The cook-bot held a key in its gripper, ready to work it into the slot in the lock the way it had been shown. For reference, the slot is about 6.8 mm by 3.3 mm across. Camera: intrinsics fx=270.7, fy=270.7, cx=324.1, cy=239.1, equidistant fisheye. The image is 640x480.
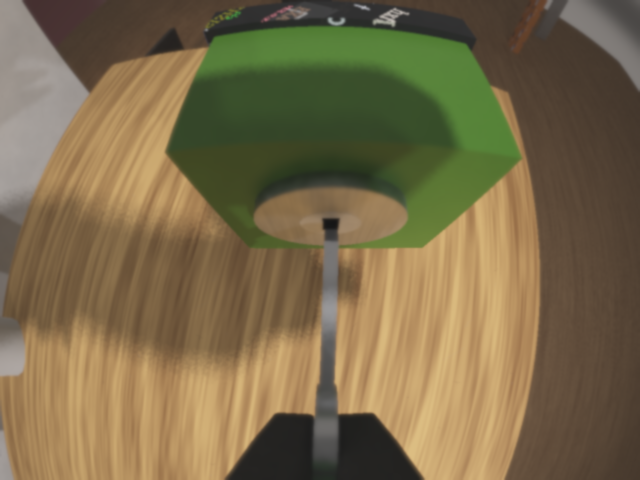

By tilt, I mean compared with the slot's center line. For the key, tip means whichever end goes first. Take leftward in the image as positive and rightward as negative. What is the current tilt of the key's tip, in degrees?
-2°

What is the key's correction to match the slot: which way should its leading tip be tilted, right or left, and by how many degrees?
Left, 2 degrees

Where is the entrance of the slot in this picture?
(330, 224)

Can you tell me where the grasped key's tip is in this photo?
(331, 231)

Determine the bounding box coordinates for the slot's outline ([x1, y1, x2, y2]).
[322, 217, 340, 229]

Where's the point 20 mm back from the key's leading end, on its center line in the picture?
(328, 336)

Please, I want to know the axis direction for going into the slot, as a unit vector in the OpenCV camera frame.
[0.00, -0.95, 0.30]

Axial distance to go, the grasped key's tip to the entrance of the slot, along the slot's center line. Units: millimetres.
1.5 mm

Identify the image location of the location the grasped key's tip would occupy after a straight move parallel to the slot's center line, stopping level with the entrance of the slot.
(331, 223)

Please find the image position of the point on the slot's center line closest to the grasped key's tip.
(330, 231)
